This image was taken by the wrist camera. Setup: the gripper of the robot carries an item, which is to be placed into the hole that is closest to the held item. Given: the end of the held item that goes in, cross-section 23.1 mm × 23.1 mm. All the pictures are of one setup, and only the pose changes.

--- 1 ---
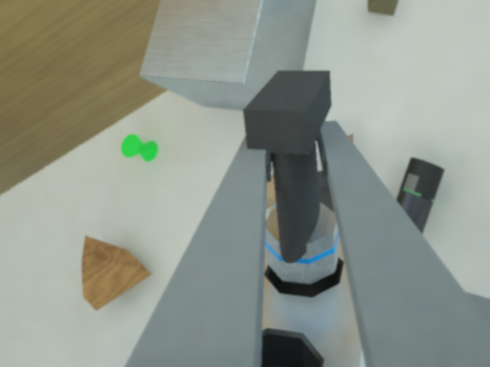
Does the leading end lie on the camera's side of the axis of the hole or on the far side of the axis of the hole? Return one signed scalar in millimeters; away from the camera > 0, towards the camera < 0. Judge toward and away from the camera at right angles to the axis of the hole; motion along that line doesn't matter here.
0.2
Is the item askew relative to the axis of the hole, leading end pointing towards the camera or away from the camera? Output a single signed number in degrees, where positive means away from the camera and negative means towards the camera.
0
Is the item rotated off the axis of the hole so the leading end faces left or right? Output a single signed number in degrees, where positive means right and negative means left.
0
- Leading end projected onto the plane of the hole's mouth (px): (304, 268)

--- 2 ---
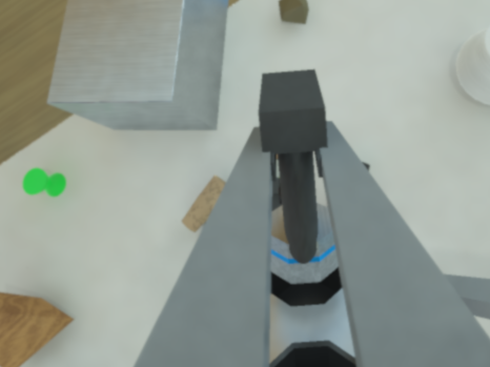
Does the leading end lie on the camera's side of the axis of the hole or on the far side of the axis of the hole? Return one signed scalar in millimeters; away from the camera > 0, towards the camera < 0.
0.0
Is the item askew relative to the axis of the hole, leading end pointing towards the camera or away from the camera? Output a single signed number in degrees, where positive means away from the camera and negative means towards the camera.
0
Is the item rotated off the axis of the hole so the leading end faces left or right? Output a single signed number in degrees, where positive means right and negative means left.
0
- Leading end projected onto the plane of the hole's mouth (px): (305, 277)

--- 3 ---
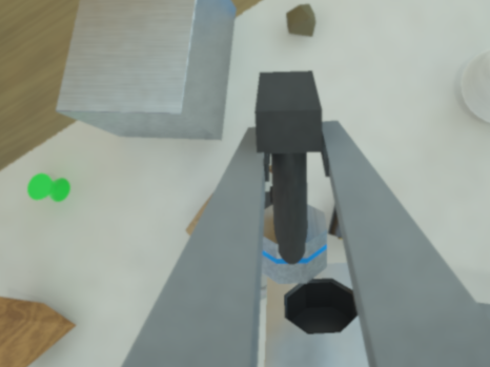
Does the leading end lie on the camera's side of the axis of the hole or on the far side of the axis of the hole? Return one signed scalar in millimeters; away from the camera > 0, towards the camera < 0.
-0.6
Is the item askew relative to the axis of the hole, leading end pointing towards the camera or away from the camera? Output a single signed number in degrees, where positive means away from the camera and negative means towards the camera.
0
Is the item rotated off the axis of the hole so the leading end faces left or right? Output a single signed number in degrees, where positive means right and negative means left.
-2
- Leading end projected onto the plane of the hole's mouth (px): (294, 306)

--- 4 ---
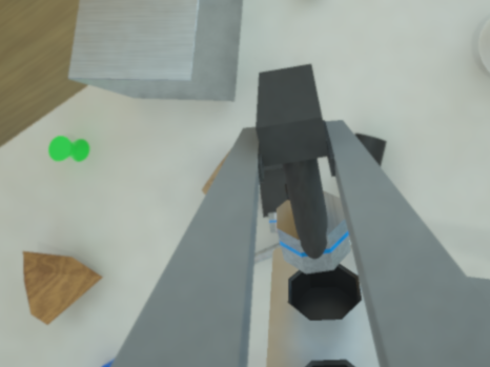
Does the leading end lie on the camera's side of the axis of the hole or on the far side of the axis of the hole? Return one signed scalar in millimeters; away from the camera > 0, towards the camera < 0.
3.4
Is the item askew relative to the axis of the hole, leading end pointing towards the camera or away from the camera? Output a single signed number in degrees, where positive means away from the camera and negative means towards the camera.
1
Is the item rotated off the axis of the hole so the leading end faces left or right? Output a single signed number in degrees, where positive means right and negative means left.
5
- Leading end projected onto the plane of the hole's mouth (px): (319, 281)

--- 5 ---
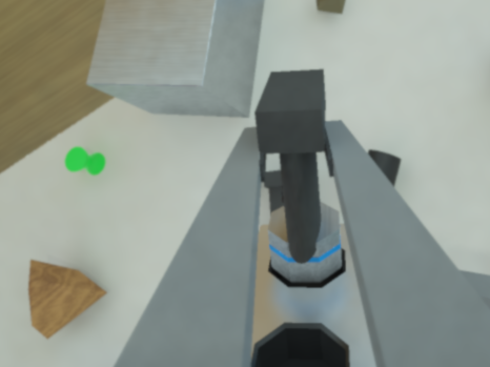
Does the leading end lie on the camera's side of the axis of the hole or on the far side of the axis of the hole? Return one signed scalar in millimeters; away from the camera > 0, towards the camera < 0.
0.3
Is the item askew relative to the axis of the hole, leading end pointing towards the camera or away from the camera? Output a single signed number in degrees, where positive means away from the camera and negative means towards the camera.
0
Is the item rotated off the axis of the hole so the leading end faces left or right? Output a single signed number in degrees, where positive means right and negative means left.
0
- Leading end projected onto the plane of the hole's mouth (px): (307, 260)

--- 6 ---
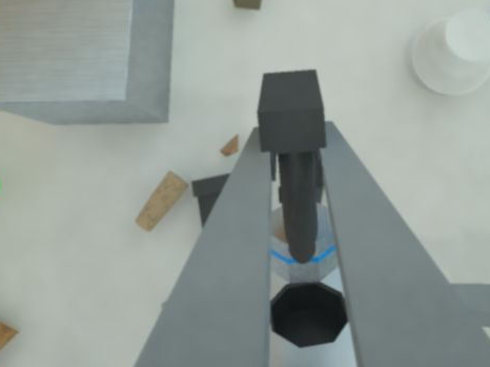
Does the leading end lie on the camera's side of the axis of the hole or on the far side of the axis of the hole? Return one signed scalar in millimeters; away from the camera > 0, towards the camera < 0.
10.1
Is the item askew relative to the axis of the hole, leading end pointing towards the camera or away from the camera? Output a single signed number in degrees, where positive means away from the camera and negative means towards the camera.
-4
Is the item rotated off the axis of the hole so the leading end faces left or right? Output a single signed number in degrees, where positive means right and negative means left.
2
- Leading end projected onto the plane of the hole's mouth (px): (304, 287)

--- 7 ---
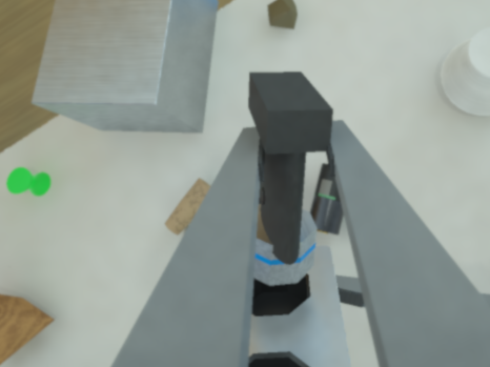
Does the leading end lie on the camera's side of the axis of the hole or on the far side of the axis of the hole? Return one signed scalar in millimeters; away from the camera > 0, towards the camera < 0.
-0.3
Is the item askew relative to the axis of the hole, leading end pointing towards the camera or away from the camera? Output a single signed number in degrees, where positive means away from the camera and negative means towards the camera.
0
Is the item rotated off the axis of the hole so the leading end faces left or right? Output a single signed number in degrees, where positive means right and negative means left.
-6
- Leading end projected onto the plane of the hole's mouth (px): (278, 287)

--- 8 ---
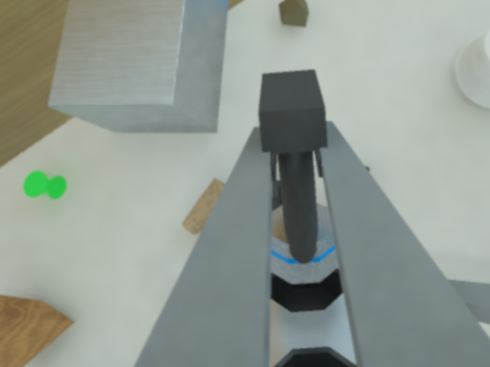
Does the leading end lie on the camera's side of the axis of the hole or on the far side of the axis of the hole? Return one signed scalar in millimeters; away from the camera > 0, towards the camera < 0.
-0.3
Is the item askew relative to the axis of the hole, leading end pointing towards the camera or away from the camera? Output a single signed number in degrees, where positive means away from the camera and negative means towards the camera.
0
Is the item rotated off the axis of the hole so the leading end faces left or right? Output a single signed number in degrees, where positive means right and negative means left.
0
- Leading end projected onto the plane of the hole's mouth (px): (305, 283)
